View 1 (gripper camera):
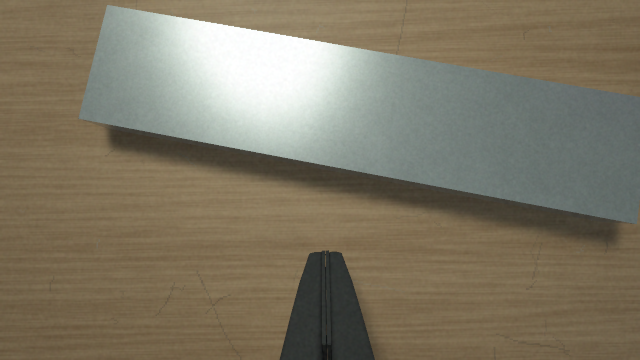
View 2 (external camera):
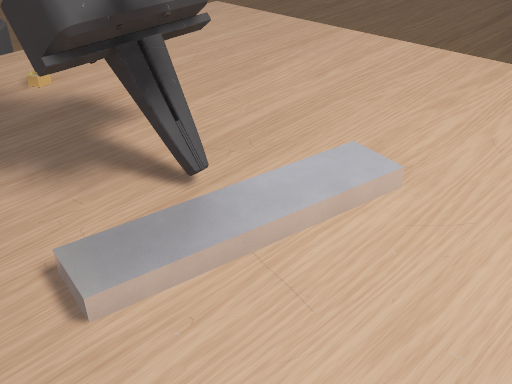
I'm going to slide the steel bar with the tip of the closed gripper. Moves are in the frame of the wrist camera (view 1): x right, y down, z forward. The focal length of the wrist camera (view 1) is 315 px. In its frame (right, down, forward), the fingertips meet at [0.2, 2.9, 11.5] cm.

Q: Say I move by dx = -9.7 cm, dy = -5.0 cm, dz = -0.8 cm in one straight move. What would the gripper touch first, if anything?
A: Nothing

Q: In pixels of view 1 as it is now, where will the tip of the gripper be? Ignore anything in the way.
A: [39, 117]

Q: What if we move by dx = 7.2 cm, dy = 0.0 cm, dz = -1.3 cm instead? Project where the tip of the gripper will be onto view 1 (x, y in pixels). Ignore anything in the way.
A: [551, 269]
